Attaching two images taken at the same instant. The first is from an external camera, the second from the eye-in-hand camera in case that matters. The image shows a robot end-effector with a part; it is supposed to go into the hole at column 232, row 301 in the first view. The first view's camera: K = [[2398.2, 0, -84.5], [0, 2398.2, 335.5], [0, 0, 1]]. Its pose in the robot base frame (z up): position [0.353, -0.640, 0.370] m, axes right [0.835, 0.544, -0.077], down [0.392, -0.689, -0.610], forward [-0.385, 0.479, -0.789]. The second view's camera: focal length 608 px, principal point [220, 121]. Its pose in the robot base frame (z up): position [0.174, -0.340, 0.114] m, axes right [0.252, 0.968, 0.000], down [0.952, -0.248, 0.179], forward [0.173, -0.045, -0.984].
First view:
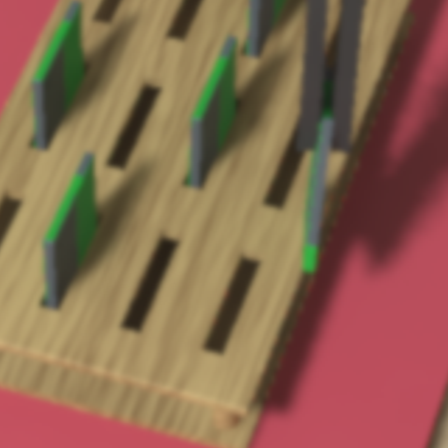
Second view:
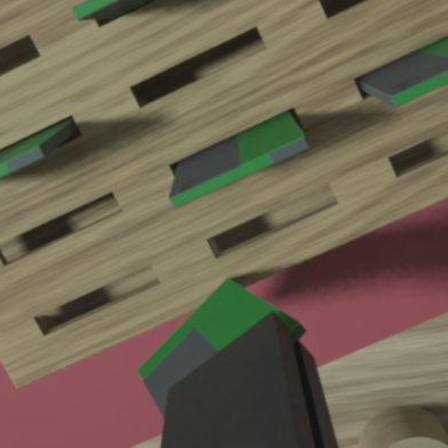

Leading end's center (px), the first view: [308, 242]
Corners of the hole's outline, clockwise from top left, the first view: [242, 249], [264, 254], [223, 355], [200, 349]
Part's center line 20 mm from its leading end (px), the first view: [320, 150]
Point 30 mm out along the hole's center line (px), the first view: [237, 200]
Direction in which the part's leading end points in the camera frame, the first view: [-0.03, 0.86, 0.51]
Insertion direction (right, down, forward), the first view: [0.08, 0.61, 0.79]
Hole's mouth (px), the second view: [96, 300]
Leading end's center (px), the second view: [186, 326]
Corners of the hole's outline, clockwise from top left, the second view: [33, 317], [150, 264], [160, 283], [44, 336]
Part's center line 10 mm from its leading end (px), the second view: [201, 341]
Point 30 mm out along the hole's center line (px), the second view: [57, 393]
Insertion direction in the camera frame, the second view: [0.00, -0.18, 0.98]
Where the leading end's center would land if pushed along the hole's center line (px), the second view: [187, 314]
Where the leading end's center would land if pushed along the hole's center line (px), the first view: [307, 257]
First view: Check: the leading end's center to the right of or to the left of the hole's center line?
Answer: Right
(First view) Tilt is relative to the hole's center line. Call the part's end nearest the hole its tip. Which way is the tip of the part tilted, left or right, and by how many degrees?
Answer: Left, 2.9 degrees
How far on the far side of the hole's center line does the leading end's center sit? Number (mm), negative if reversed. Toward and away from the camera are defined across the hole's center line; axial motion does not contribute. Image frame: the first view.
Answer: +12.1
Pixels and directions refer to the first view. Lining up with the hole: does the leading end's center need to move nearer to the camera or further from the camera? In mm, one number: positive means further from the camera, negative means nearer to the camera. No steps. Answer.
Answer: -12.1
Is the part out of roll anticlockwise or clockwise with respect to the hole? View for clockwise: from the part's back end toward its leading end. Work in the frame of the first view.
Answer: Anticlockwise
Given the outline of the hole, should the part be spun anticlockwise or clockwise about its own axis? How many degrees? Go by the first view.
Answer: 14.0° clockwise
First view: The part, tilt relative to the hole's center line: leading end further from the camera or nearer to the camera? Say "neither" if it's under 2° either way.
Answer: Nearer
